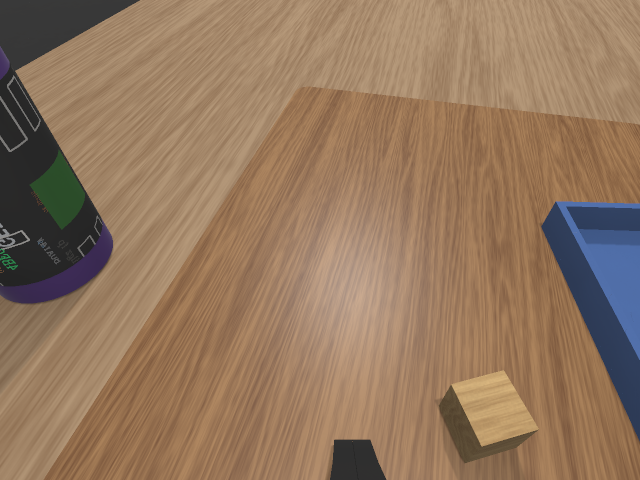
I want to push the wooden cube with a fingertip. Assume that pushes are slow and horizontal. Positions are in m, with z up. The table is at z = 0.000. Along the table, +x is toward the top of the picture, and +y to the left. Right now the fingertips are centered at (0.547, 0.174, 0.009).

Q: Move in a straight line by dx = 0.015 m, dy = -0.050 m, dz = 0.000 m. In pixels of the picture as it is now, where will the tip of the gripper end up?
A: (475, 403)

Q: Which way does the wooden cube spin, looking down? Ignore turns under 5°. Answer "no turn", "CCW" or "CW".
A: CW
